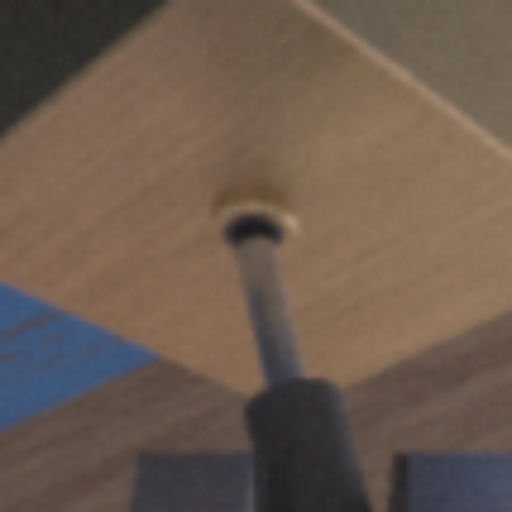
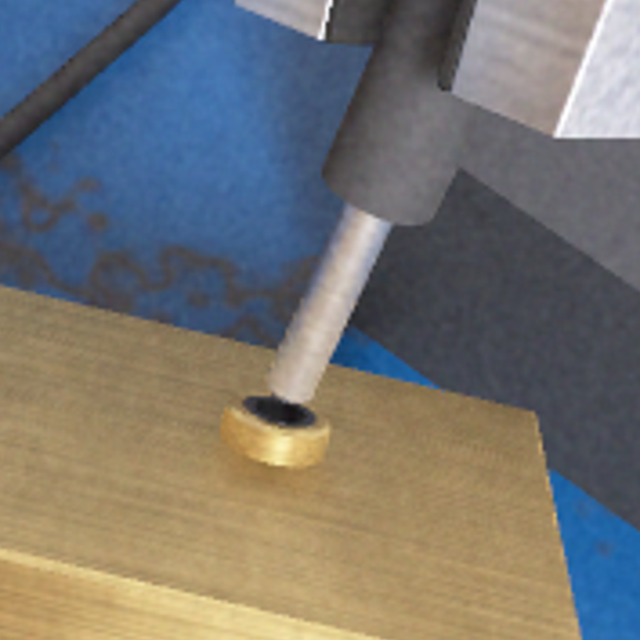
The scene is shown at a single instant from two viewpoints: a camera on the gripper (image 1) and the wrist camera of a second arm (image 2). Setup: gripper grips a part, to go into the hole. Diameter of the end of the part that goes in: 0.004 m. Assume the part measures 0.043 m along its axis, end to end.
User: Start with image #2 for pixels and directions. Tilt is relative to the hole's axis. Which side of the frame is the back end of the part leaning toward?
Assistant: Right

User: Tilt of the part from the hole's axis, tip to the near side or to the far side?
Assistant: Far side

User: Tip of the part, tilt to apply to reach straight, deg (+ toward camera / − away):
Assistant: 10°
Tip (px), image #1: (252, 245)
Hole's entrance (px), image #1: (253, 233)
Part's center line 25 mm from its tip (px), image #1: (309, 470)
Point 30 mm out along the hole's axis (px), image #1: (243, 511)
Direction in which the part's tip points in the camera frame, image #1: [-0.24, -0.92, 0.32]
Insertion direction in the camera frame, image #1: [-0.01, -0.93, 0.36]
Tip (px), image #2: (286, 393)
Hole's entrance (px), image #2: (280, 411)
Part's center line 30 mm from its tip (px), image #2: (448, 36)
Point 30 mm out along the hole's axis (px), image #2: (382, 20)
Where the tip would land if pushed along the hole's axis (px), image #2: (281, 411)
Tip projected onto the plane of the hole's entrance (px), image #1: (253, 232)
